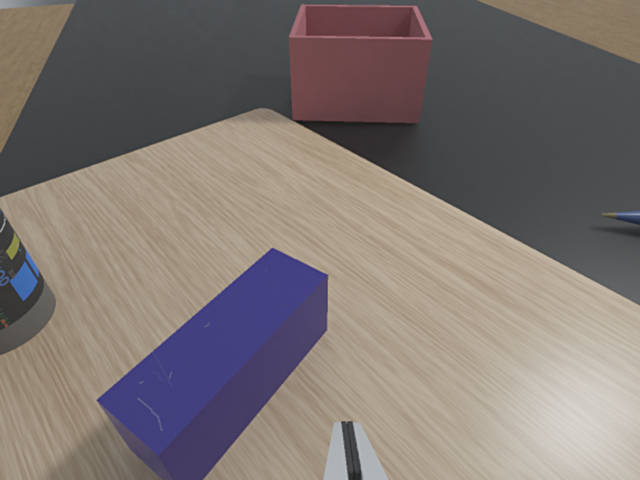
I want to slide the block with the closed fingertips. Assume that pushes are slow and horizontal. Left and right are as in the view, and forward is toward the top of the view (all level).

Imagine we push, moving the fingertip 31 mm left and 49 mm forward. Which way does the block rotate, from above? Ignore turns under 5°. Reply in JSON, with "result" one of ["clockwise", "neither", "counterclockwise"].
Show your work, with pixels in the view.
The push goes from [346, 433] to [272, 324].
In the view, it goes mostly up.
The center of mass is at [234, 358]. Projected to the push's height, it's at [233, 354].
The push's line passes right of the center of mass.
Pushing up, right of the center of mass, turns it counterclockwise.
Answer: {"result": "counterclockwise"}
